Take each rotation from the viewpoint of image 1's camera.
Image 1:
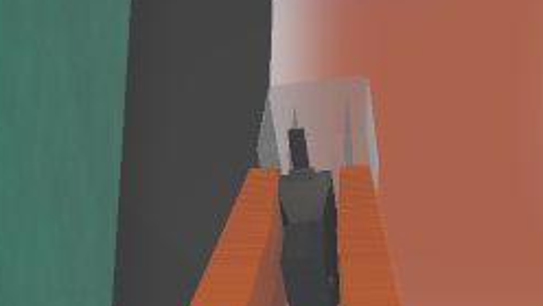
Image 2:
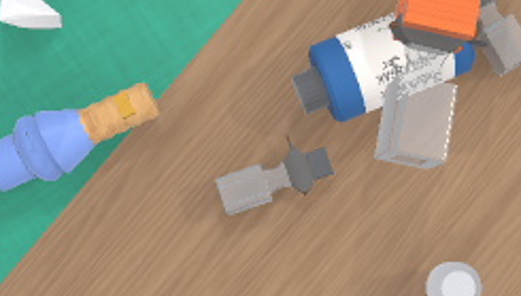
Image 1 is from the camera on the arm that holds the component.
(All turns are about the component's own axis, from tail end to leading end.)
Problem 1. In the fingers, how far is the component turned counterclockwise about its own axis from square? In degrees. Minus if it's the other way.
5
